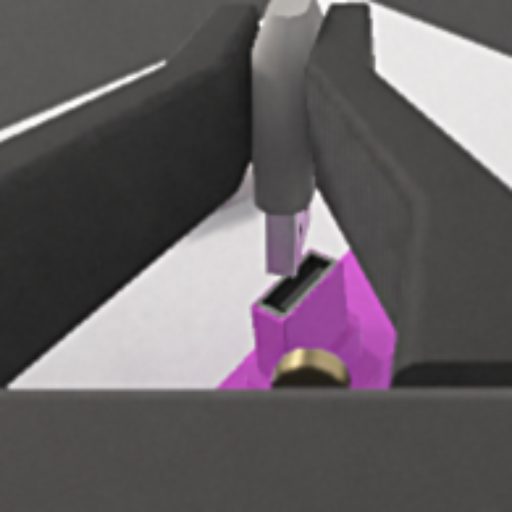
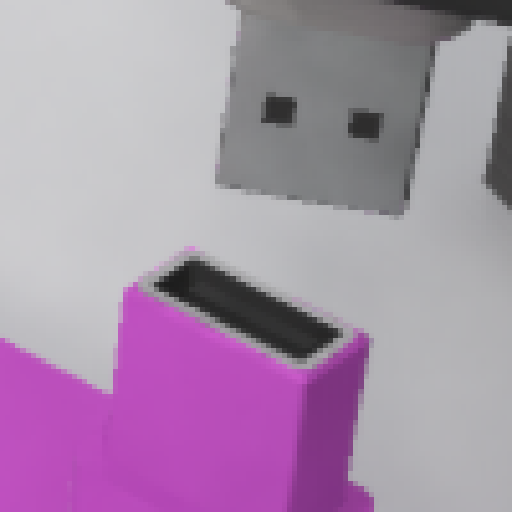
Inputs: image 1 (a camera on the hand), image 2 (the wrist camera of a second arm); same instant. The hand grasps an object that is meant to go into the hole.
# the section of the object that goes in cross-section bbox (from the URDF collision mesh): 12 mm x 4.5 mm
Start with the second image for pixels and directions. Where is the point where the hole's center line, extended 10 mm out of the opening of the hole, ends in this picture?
(265, 172)
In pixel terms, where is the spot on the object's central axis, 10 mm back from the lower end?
(337, 36)
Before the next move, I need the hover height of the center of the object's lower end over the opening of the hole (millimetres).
9.4 mm
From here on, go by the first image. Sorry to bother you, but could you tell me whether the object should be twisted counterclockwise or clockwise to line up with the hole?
Clockwise
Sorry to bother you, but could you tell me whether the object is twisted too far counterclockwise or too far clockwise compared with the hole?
Counterclockwise
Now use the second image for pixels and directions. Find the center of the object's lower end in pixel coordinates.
(311, 187)
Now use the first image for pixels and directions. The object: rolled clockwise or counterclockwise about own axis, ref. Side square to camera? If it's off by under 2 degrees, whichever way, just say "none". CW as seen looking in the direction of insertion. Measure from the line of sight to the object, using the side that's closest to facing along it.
Clockwise
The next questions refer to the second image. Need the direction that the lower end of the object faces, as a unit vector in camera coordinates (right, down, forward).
[-0.08, 0.76, 0.65]
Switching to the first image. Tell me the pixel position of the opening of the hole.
(297, 282)
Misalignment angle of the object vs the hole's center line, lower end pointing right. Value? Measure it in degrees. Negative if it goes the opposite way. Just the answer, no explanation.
-5
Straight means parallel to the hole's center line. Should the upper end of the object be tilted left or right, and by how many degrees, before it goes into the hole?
Left, 5 degrees
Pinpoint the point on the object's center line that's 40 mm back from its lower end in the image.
(291, 13)
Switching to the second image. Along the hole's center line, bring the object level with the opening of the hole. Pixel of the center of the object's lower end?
(293, 316)
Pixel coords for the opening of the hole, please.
(246, 309)
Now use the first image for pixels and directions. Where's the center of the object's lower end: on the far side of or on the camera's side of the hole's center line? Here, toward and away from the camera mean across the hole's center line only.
Camera's side
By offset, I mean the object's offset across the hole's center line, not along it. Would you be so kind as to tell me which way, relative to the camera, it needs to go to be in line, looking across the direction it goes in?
Away from the camera
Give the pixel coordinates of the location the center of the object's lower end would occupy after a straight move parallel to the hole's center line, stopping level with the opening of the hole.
(294, 296)
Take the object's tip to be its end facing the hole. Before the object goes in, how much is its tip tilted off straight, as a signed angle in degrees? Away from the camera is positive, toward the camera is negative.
+3°
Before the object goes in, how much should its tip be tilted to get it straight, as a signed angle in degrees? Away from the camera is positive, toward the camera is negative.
-3°
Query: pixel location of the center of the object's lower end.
(289, 247)
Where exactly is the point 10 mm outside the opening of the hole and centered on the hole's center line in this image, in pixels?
(292, 230)
